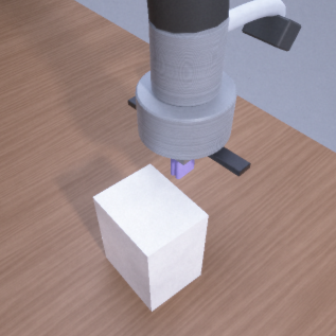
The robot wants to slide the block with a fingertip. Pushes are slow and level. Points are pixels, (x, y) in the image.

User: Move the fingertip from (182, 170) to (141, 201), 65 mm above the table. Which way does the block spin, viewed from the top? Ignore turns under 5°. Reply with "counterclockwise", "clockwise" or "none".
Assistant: counterclockwise
